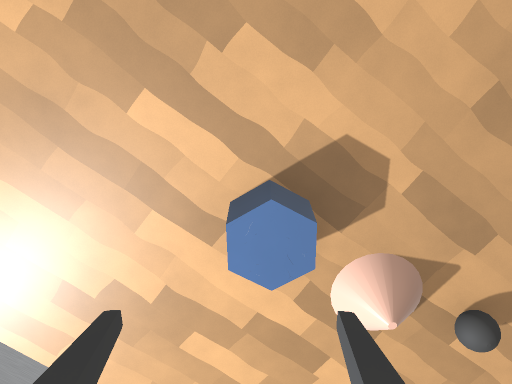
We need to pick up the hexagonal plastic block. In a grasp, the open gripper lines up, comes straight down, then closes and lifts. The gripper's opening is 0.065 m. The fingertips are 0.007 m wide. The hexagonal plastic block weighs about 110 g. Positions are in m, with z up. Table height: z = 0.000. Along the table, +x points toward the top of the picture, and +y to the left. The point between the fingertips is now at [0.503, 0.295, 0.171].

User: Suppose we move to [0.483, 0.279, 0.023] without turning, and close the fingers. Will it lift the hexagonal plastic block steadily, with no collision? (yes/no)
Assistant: no
